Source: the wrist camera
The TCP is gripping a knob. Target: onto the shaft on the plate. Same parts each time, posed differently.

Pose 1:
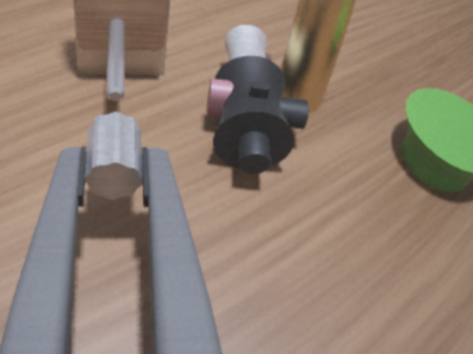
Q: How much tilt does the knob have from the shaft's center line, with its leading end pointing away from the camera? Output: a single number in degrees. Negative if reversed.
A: 0
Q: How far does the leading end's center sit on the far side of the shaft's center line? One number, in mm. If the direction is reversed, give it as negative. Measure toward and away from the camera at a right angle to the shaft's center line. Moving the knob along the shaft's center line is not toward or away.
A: 0.1

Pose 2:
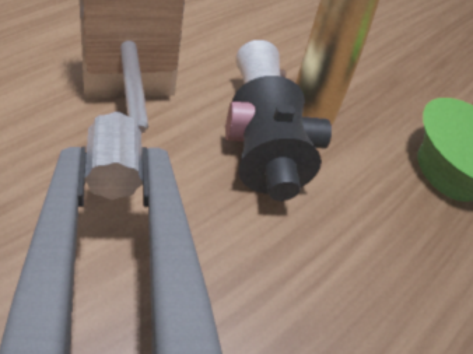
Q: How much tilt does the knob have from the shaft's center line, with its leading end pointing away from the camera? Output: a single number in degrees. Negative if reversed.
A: 0
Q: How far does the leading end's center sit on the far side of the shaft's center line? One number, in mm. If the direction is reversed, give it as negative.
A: -1.5

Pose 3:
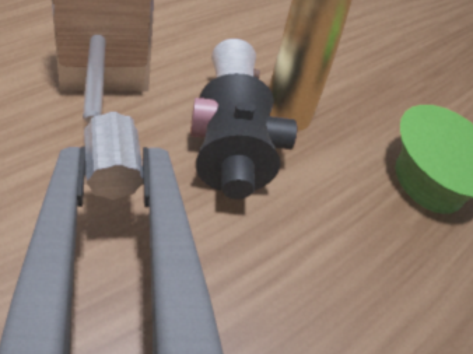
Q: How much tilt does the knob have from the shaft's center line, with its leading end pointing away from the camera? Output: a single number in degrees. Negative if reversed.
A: -2
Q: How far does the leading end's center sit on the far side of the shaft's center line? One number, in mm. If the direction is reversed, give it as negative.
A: -2.1

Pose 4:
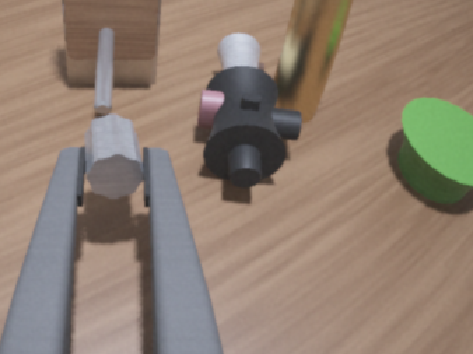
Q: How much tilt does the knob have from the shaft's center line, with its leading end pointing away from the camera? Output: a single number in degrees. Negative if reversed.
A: 10
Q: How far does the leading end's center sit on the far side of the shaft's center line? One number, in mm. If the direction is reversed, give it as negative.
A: 0.4

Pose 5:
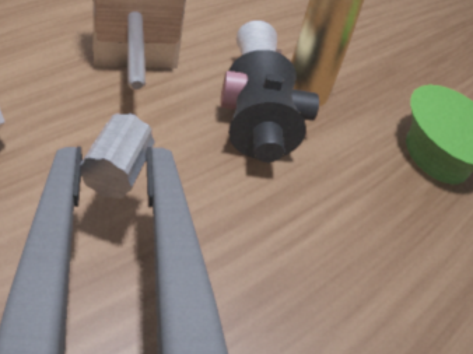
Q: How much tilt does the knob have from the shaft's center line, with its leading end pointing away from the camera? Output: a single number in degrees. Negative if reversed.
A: 4
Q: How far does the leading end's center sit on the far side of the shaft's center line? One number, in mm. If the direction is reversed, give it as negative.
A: -0.2

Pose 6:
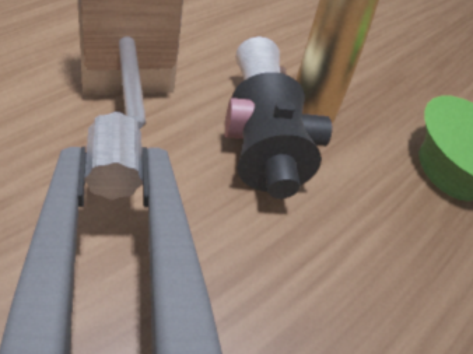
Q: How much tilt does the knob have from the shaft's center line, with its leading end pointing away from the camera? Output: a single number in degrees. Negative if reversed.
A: 0
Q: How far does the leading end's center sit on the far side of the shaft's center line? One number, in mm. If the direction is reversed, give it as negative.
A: 0.9

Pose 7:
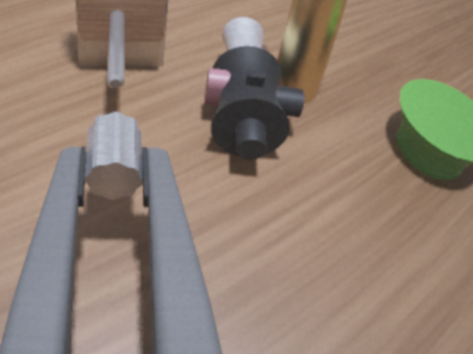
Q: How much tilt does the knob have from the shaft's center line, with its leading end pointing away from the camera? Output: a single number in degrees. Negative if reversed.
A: 0
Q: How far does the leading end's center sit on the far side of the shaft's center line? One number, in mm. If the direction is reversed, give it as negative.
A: 0.0

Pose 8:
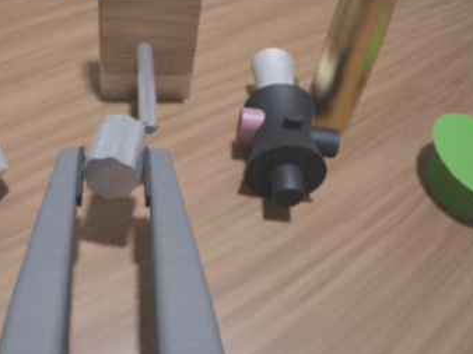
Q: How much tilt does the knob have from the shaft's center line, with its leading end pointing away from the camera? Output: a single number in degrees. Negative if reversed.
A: 7
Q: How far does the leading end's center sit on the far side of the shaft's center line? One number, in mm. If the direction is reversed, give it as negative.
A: -3.3
